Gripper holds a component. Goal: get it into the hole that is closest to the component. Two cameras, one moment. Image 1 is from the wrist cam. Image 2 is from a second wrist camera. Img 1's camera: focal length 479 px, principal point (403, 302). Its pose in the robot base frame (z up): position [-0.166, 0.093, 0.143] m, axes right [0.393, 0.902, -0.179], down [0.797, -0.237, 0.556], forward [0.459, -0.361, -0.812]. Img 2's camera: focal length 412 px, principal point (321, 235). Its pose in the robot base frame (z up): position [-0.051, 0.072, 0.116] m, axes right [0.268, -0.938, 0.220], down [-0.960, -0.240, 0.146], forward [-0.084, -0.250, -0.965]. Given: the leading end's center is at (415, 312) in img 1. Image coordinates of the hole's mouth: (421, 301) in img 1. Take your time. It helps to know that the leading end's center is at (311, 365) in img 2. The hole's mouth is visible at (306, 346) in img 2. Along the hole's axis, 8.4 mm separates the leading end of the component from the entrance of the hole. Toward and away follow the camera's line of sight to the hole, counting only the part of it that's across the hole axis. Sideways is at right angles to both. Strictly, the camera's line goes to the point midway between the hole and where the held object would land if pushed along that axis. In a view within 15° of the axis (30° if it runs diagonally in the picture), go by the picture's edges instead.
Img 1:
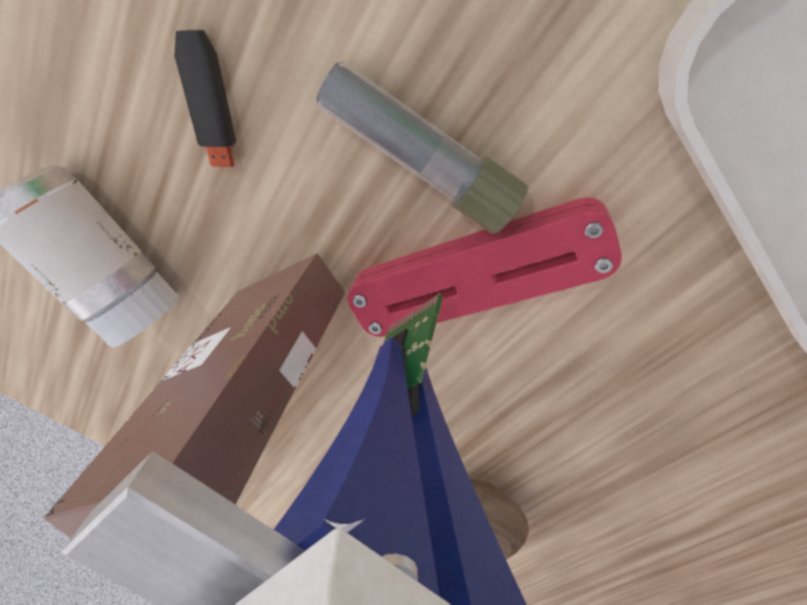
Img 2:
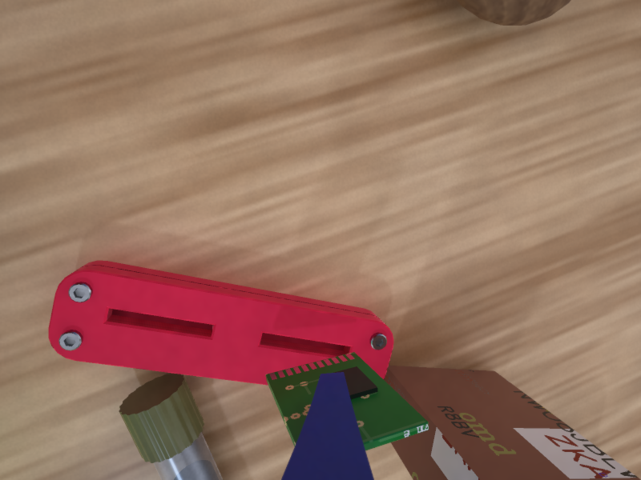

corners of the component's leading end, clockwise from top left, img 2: (265, 374), (353, 351), (354, 357), (266, 380)
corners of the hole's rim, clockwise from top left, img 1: (385, 306), (454, 287), (458, 295), (390, 314)
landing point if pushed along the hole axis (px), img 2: (305, 351)
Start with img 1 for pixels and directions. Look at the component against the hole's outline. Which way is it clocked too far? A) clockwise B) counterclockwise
B
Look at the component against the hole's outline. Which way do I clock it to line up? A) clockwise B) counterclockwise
A
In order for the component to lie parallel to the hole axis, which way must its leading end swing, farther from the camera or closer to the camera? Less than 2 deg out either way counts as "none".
farther
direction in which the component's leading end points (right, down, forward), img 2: [-0.31, -0.10, 0.95]
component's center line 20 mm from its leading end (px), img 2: (339, 403)
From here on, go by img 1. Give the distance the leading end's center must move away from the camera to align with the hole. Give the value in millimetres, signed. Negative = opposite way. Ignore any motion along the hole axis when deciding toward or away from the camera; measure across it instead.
1
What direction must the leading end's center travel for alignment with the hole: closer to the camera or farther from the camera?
farther
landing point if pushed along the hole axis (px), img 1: (419, 297)
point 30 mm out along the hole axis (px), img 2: (334, 406)
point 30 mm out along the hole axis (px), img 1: (405, 359)
